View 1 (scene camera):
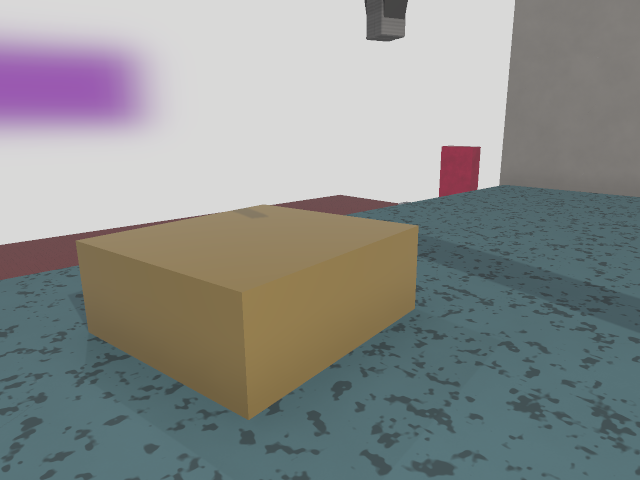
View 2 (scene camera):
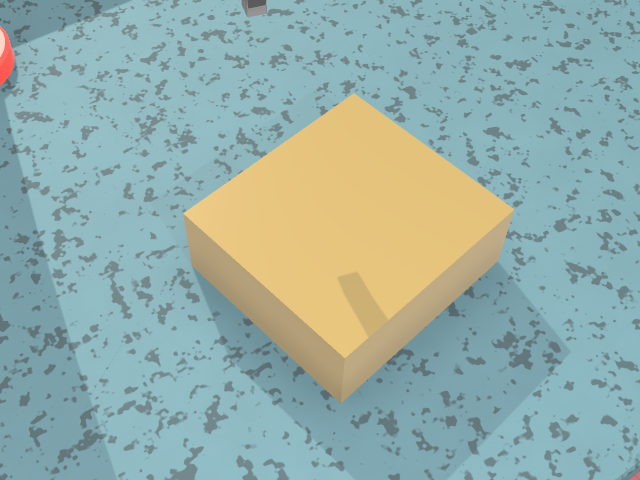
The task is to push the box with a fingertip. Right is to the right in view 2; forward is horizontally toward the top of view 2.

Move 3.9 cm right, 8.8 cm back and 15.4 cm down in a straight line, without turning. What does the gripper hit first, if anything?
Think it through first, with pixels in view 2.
Path of the gripper's tip: (254, 9) to (311, 260)
Height above the table: 17.2 cm to 1.8 cm
After 13.0 cm, a finger hits the box at (291, 203).
Answer: The box
